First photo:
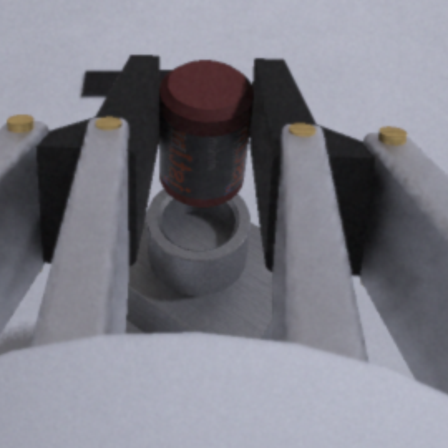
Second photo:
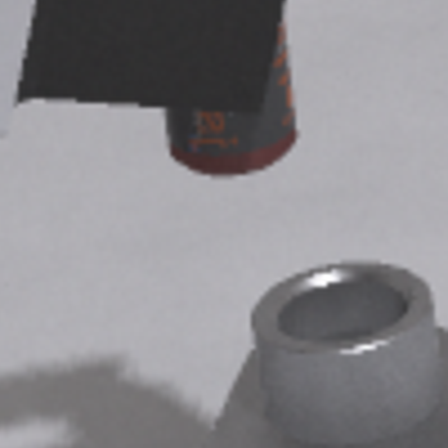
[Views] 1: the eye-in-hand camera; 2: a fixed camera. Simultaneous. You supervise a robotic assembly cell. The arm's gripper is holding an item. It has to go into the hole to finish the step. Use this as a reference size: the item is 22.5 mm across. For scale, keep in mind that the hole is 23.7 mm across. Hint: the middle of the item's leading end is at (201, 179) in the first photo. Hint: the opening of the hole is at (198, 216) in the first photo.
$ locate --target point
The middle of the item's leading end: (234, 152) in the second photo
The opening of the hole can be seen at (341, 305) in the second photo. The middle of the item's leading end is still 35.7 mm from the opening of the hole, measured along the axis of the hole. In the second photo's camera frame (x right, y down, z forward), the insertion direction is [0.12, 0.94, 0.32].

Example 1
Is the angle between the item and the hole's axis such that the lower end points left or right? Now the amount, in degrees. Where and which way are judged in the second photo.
1.5° left
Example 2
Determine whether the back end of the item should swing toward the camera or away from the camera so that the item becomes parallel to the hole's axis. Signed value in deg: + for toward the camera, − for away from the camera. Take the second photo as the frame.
-0.9
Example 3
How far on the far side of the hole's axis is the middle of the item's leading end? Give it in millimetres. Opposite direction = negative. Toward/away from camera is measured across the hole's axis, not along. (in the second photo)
-5.5
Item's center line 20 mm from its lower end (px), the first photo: (204, 124)
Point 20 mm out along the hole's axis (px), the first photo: (199, 174)
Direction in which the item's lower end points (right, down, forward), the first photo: [-0.03, 0.78, 0.63]
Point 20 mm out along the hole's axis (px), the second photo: (327, 206)
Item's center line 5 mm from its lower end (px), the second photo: (231, 126)
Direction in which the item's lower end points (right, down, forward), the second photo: [0.09, 0.94, 0.33]
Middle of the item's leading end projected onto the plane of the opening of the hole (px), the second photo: (261, 332)
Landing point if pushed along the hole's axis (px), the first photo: (199, 259)
